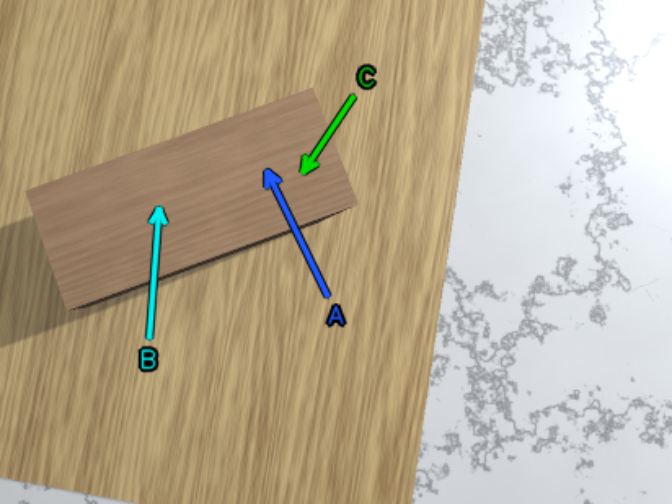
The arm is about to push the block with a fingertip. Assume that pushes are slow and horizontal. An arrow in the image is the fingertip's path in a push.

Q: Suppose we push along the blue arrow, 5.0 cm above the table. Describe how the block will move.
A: It slides, and turns counterclockwise by about 25° (seen from above).
